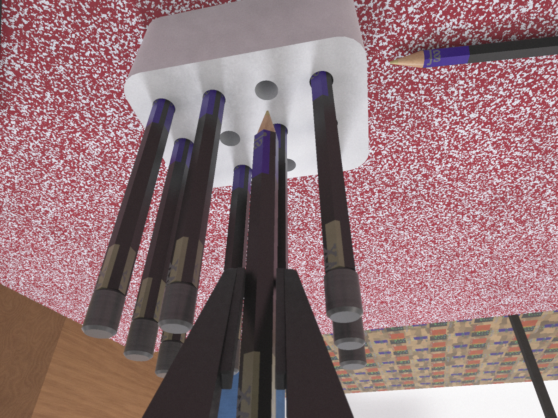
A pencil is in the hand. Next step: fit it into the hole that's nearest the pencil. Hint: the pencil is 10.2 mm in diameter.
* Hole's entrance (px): [266, 90]
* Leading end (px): [267, 111]
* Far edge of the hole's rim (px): [266, 100]
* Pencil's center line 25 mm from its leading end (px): [265, 152]
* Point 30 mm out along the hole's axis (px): [264, 135]
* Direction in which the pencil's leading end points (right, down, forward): [0.01, -0.80, 0.60]
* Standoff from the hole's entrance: 14.6 mm
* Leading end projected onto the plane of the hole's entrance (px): [268, 90]
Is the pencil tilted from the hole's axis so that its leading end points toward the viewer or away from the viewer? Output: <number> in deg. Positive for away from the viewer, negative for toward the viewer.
0
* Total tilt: 0°
